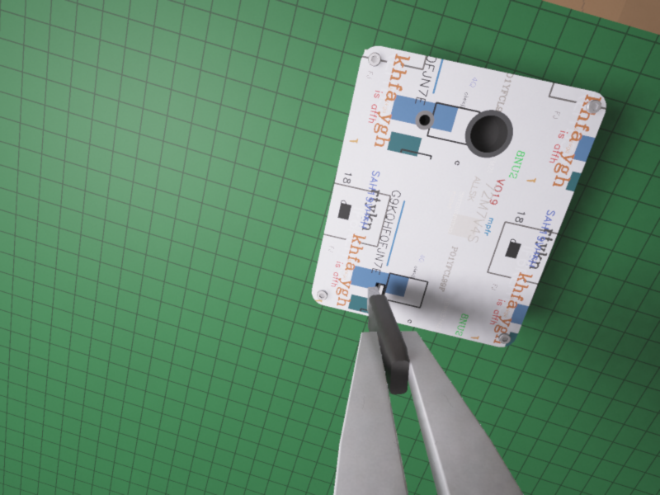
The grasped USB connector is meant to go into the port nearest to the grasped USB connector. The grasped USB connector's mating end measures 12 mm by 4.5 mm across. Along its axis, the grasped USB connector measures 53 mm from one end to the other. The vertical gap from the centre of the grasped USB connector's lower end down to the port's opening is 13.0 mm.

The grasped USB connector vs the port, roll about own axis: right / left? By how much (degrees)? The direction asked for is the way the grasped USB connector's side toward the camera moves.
left, 12.7°

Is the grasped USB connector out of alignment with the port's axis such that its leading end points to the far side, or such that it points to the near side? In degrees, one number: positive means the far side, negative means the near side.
-7.5

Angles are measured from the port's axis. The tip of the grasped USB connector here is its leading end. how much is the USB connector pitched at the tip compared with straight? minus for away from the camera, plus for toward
+7.5°

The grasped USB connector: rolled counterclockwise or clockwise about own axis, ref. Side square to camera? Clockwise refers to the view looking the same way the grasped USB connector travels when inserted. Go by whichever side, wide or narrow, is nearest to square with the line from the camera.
clockwise

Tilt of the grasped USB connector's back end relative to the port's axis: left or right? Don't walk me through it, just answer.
right

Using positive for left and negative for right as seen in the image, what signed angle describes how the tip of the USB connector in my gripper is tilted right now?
10.9°

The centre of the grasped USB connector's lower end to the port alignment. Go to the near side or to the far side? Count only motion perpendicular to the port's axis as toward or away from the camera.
far side

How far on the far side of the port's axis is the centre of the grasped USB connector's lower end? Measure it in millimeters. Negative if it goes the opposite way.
-3.9

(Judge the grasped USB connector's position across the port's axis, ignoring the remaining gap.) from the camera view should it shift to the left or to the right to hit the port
to the right

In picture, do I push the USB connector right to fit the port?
Yes
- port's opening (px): (377, 294)
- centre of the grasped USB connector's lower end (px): (372, 298)
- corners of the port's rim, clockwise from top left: (376, 282), (385, 284), (379, 307), (370, 304)
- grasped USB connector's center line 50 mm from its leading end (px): (397, 372)
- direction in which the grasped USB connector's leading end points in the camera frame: [-0.09, -0.41, 0.91]
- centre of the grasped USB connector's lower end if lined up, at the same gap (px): (378, 306)
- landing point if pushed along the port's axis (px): (372, 287)
